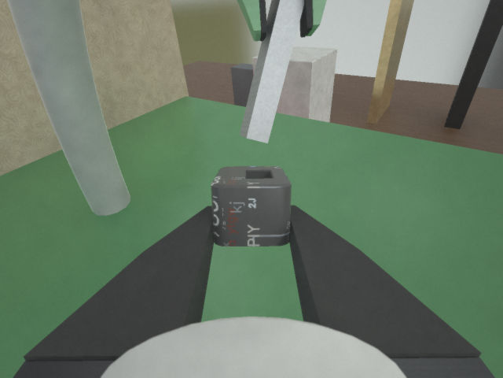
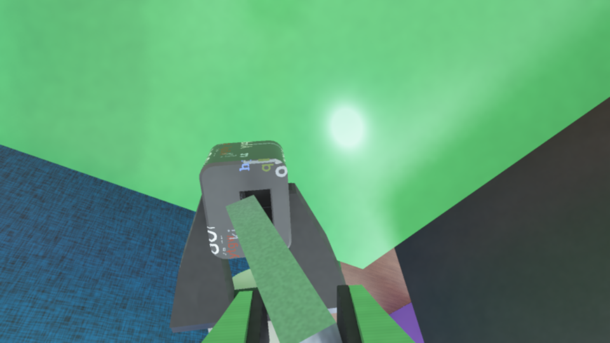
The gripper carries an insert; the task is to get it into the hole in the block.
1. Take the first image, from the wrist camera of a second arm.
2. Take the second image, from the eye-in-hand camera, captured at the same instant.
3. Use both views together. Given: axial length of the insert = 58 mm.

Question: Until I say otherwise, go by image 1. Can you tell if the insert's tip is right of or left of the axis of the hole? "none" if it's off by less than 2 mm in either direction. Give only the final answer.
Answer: left
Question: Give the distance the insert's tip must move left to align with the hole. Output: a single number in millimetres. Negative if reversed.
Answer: -2.4
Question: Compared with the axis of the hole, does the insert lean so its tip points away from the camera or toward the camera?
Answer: toward
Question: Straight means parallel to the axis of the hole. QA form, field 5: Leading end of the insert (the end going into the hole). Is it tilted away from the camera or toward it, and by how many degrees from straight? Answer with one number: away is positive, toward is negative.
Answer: -3°
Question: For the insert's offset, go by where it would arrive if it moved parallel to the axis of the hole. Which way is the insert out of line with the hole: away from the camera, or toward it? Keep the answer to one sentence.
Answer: It is out of line away from the camera.
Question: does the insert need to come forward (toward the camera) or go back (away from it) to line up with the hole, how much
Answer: forward, 4.7 mm
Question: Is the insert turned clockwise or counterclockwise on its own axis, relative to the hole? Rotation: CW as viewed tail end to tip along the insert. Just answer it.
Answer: counterclockwise
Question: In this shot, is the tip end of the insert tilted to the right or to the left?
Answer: It's tilted to the left.
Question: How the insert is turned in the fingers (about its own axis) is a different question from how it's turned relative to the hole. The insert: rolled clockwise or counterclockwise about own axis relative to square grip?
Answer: counterclockwise
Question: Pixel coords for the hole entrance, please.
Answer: (258, 173)
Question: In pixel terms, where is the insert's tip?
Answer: (252, 139)
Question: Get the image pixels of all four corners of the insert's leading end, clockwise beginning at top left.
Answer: (239, 135), (258, 139), (267, 143), (246, 138)
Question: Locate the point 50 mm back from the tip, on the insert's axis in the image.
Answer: (283, 14)
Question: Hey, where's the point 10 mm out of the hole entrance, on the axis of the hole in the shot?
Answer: (258, 150)
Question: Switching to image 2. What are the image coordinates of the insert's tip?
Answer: (247, 221)
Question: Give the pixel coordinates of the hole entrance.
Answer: (256, 212)
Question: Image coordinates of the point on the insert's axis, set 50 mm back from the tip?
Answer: (304, 335)
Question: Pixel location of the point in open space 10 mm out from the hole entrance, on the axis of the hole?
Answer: (256, 226)
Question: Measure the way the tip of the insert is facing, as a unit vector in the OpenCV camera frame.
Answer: [-0.37, -0.29, 0.88]
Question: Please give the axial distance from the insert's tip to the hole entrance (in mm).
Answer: 14.5 mm
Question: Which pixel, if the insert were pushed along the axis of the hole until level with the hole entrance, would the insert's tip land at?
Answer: (249, 201)
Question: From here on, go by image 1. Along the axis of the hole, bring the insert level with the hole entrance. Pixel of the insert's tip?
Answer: (253, 171)
